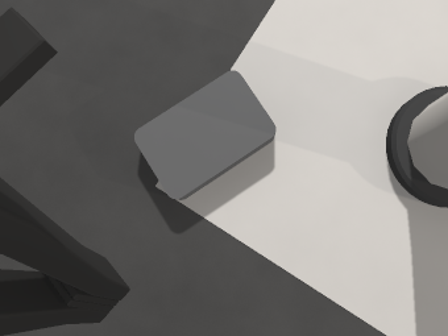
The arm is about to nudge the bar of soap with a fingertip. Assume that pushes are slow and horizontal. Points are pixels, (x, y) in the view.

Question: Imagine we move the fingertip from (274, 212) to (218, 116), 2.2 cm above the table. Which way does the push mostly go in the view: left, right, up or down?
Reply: up

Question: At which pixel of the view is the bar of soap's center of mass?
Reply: (206, 135)

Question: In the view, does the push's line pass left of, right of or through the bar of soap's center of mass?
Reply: Right of it

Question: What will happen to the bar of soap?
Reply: It slides, and turns counterclockwise by about 30° (seen from above).
